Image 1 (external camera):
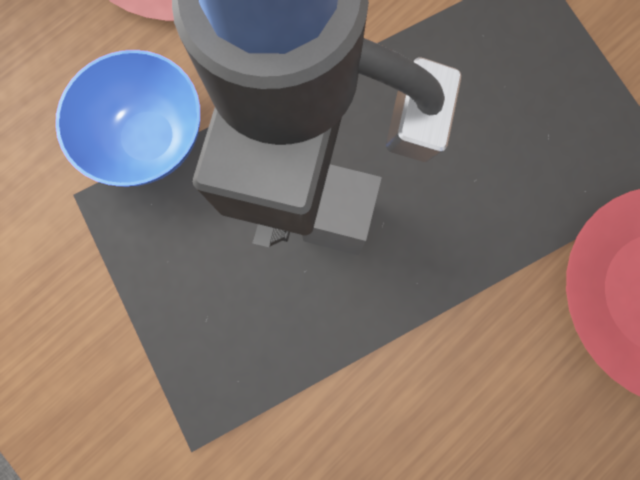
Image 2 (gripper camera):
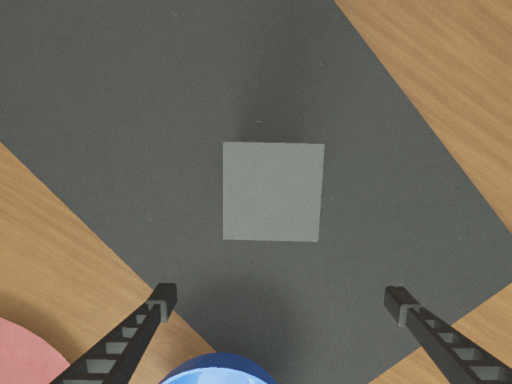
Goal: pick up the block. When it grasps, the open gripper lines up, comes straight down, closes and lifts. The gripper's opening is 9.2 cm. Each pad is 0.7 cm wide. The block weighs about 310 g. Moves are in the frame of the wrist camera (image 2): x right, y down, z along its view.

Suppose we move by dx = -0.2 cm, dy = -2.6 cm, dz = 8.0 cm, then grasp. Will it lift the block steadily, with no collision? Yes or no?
Yes

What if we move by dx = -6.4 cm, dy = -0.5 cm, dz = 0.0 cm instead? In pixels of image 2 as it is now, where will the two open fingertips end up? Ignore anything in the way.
[33, 282] and [239, 285]

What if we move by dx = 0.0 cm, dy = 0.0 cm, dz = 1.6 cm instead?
[186, 281] and [369, 283]

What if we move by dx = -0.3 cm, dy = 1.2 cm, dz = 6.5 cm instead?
[199, 276] and [335, 278]

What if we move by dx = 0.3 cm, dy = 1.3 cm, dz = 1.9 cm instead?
[193, 304] and [372, 307]
